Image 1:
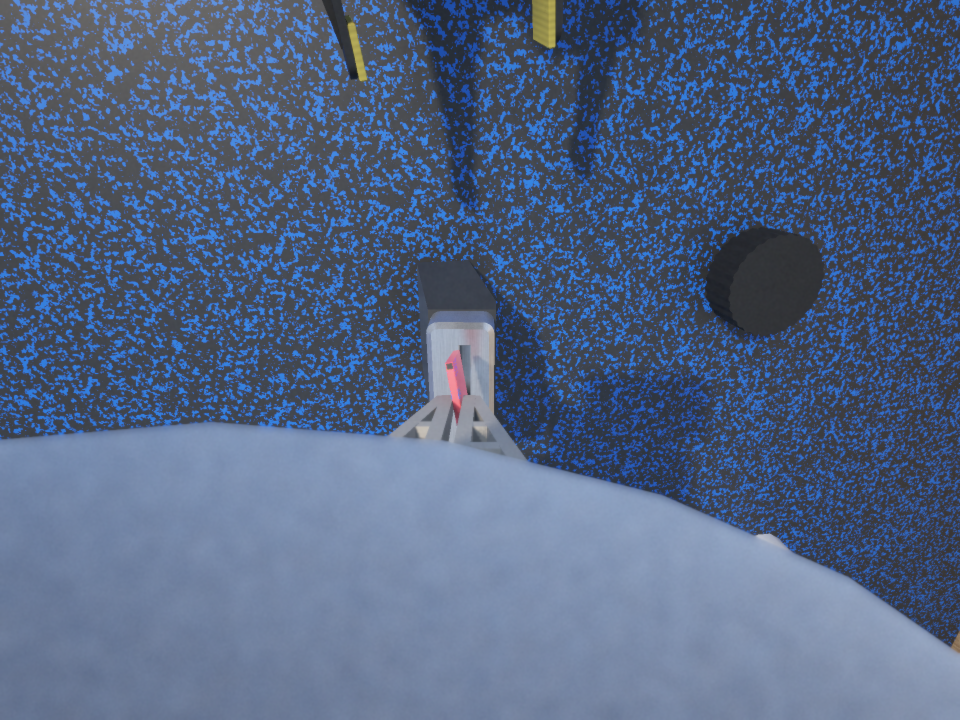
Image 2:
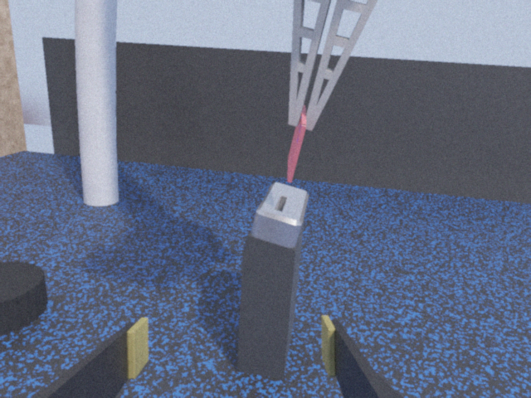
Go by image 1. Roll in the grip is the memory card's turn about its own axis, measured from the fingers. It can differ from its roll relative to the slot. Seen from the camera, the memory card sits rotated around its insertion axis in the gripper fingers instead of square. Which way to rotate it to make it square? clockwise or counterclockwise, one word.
clockwise

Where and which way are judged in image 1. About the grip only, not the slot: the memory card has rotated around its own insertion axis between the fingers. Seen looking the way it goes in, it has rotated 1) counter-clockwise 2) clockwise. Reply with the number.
1

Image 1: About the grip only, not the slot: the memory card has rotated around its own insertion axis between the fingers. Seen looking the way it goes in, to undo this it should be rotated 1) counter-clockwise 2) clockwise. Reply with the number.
2

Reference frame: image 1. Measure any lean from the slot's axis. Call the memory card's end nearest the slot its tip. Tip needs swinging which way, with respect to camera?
Toward the camera.

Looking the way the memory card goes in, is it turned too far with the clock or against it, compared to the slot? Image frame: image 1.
Against it

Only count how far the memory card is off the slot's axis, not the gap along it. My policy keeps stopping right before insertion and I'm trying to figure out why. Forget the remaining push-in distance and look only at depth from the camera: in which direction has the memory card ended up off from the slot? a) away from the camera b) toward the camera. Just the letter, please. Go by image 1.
b

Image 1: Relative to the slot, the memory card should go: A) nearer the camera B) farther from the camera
B

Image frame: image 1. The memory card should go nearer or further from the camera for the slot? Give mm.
Further, 7.4 mm.
